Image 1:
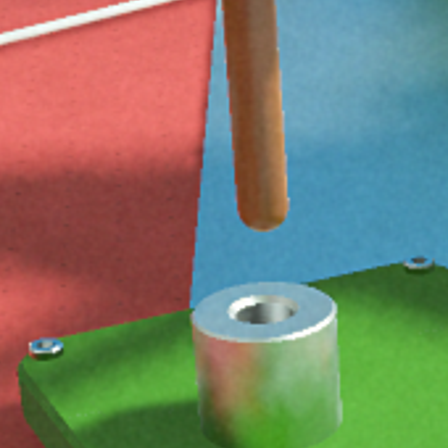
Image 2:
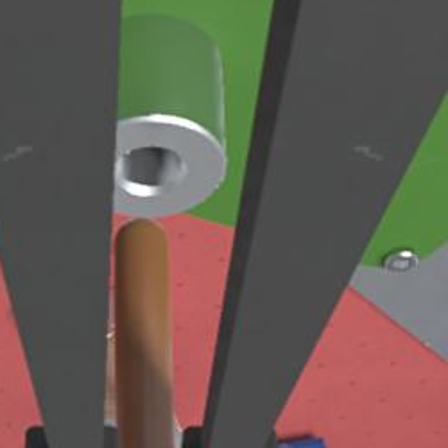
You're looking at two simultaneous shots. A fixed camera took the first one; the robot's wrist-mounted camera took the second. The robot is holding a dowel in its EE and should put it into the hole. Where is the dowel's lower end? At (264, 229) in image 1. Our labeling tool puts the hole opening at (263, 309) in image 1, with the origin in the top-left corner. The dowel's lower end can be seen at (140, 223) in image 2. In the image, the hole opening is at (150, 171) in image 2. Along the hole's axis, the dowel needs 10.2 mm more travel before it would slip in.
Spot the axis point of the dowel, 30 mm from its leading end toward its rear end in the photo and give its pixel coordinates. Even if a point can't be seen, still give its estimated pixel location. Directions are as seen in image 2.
(145, 437)
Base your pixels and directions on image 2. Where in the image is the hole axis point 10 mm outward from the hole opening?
(151, 235)
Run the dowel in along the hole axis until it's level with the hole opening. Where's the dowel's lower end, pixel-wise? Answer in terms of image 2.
(139, 157)
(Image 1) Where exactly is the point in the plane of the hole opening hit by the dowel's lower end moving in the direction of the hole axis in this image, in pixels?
(269, 300)
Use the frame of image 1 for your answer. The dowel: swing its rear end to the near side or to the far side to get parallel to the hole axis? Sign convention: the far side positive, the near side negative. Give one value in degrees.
0
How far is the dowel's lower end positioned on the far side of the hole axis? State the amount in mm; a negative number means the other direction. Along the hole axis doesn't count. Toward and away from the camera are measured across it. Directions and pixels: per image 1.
3
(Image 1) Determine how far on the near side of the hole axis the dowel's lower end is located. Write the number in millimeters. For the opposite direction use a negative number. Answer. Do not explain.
-3
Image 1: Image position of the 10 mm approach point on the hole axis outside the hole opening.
(258, 239)
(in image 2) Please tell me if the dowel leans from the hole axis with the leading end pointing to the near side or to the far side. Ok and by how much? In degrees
0°
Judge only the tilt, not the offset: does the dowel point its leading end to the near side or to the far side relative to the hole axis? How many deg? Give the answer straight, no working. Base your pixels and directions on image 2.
0°
